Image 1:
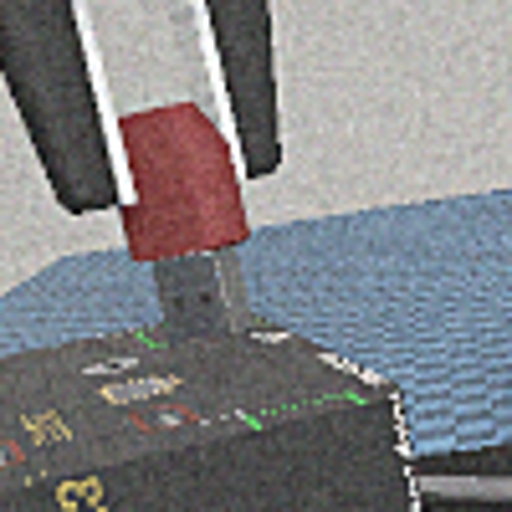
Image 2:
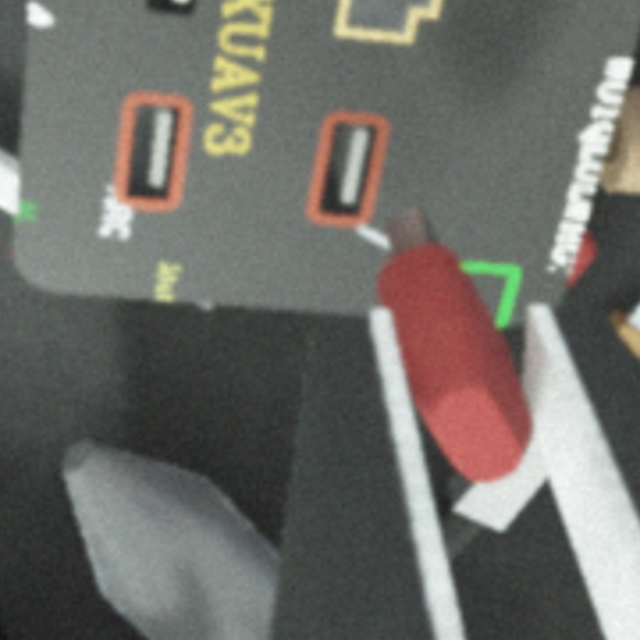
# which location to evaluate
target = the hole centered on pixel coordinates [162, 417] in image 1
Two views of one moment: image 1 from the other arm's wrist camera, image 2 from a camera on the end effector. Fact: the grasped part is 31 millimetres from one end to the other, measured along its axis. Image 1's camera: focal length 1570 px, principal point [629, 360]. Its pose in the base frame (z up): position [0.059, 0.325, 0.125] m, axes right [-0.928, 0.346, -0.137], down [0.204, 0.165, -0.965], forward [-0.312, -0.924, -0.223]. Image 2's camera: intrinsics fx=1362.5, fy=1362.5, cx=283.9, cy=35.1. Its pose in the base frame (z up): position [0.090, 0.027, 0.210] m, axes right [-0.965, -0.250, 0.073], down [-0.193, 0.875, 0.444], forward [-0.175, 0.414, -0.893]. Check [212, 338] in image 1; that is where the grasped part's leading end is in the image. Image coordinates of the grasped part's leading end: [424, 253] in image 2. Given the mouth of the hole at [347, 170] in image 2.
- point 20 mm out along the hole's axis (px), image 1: [132, 275]
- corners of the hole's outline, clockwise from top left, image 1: [136, 413], [173, 405], [190, 421], [151, 430]
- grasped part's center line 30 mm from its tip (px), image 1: [159, 120]
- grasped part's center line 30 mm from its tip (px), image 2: [474, 426]
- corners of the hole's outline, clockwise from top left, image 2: [334, 120], [379, 124], [360, 218], [316, 214]
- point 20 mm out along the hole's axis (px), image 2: [369, 274]
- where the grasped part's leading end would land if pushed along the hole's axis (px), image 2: [410, 203]
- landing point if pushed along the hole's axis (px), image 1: [227, 408]
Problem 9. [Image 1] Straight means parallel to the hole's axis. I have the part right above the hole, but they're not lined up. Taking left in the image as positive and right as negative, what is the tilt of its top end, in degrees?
2°
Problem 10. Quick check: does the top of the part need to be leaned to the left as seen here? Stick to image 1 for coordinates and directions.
No.
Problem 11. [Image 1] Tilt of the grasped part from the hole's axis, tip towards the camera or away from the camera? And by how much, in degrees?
towards, 4°
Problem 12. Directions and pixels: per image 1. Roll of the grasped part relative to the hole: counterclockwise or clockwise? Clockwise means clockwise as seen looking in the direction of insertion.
counterclockwise
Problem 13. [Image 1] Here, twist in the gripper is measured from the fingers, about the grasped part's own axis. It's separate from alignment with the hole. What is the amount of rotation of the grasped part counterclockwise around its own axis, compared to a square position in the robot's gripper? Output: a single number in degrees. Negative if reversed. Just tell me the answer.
28
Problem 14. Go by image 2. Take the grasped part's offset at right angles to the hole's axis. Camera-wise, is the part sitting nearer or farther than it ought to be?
farther
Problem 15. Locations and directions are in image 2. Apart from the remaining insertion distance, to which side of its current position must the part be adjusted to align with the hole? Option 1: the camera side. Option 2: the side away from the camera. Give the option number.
1
